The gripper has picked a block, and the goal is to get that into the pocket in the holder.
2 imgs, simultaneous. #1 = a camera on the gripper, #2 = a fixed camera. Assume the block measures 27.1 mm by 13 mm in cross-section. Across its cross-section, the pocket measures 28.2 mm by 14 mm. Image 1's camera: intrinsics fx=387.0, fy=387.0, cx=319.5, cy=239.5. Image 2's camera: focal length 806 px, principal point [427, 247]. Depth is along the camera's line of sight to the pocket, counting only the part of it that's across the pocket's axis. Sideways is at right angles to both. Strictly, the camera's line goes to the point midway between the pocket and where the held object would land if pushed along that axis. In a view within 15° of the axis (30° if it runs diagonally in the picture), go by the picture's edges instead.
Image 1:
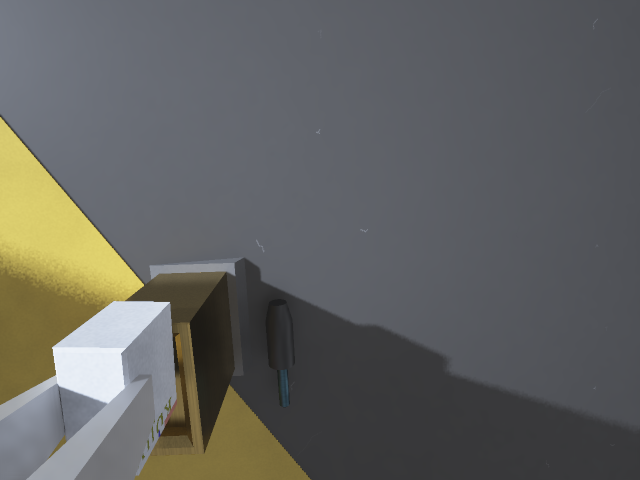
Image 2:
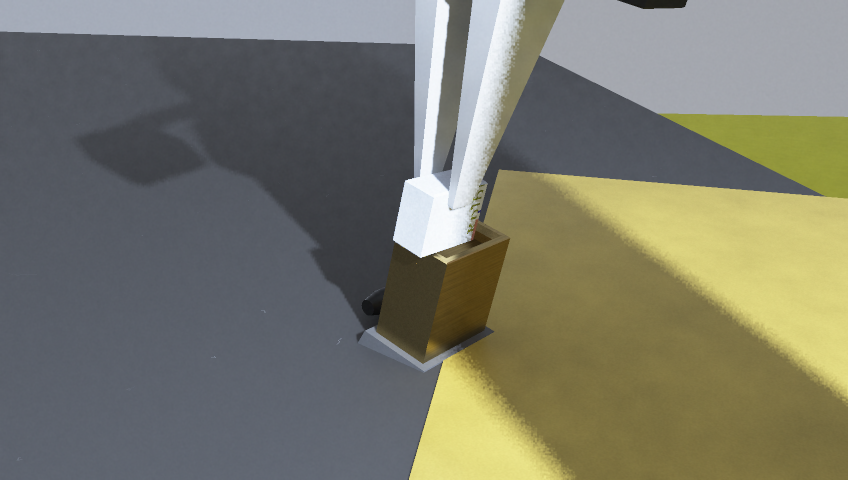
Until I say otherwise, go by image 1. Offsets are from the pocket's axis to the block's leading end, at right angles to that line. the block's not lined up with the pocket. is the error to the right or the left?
to the left

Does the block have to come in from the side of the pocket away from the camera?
No

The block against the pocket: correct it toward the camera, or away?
away

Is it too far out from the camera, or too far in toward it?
Too far in toward the camera, 9.2 mm.

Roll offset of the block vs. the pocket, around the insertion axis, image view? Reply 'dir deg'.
cw 3

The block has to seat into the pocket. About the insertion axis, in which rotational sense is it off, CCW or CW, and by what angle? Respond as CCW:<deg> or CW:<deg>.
CW:3

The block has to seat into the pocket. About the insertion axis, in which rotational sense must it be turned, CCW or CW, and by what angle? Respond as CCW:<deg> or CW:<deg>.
CCW:3
